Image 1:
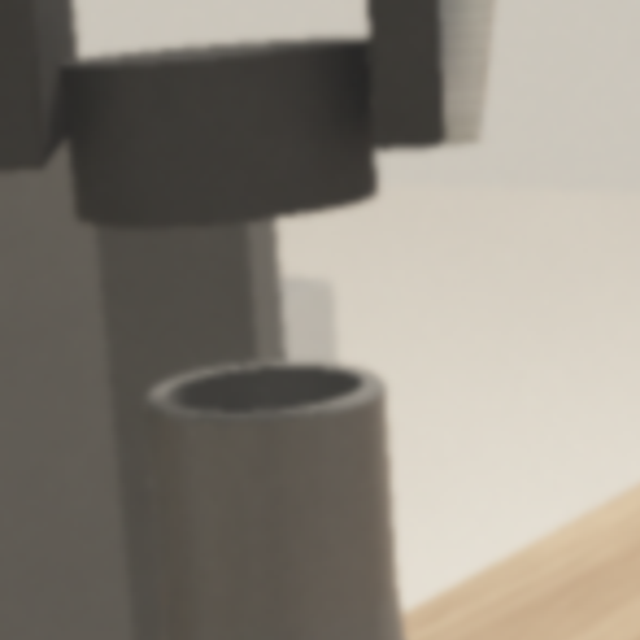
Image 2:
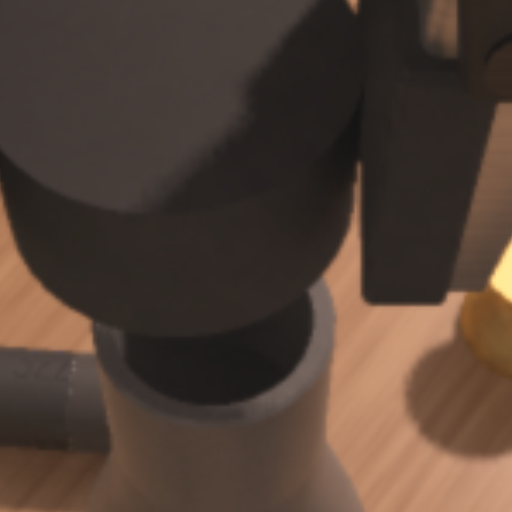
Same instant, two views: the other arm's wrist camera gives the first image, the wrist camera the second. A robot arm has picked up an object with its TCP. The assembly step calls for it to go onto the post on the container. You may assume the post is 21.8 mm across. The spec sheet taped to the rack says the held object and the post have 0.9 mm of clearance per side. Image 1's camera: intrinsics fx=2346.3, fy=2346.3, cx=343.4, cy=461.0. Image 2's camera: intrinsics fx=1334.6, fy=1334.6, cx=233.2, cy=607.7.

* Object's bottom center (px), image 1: (227, 206)
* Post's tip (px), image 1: (265, 388)
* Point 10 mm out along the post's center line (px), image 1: (256, 278)
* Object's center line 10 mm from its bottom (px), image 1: (217, 91)
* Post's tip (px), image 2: (213, 318)
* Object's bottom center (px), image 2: (181, 196)
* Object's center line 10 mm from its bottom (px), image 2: (172, 98)
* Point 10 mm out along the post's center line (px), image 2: (210, 248)
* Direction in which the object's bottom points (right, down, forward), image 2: [0.03, 0.41, 0.91]
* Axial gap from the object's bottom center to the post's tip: 17 mm
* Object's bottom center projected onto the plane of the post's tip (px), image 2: (190, 318)
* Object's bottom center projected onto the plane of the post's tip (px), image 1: (242, 389)

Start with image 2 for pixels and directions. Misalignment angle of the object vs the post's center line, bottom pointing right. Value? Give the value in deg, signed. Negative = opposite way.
0.6

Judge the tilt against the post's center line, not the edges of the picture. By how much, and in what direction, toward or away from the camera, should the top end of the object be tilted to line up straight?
2.4° toward the camera

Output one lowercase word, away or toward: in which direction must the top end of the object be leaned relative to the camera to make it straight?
toward
